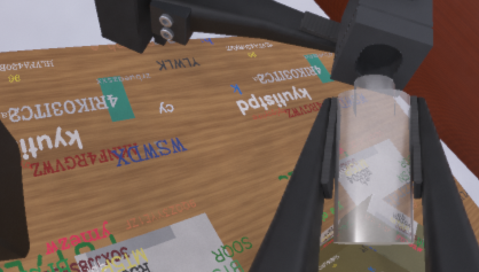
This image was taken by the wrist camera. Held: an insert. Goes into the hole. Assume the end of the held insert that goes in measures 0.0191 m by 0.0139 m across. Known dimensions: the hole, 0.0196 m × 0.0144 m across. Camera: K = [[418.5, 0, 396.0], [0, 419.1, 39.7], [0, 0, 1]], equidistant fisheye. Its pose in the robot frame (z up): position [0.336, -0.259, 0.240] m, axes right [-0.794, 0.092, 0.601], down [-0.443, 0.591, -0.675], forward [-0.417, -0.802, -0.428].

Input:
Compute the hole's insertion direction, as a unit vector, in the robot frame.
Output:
[0.00, -0.97, 0.23]
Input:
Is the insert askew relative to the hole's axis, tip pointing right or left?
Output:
left
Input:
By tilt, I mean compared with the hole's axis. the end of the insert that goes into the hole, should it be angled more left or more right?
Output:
right
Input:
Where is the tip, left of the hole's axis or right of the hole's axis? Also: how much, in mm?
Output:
left, 1 mm
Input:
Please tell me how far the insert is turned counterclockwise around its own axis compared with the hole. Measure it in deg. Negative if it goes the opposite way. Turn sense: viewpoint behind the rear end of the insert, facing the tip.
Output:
21
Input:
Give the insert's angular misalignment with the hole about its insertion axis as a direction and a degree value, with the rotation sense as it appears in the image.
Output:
anticlockwise 21 deg
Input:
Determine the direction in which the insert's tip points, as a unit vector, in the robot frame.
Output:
[0.19, -0.91, 0.37]
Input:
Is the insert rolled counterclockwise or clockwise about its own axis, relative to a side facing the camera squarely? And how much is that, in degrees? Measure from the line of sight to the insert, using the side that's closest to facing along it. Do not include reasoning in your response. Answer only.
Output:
counterclockwise, 3°
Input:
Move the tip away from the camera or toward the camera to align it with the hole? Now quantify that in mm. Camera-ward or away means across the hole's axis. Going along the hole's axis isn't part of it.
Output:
toward, 6 mm
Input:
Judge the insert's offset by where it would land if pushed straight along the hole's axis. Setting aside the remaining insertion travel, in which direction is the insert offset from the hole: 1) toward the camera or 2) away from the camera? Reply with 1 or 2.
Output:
2
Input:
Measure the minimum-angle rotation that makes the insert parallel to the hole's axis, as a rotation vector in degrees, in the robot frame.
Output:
[9, -2, -11]
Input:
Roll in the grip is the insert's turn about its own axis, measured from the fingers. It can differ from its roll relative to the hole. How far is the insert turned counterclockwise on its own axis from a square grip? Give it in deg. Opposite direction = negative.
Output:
0
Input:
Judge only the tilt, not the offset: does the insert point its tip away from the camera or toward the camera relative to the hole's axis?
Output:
toward
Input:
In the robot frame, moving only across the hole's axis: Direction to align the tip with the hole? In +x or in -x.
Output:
+x
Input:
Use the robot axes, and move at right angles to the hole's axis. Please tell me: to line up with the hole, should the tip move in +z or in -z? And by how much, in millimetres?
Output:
+z, 5 mm
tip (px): (374, 85)
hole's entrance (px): (378, 63)
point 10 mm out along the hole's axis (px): (376, 86)
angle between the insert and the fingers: 24°
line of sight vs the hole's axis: 50°
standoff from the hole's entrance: 5 mm
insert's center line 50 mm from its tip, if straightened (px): (361, 224)
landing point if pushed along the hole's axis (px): (375, 74)
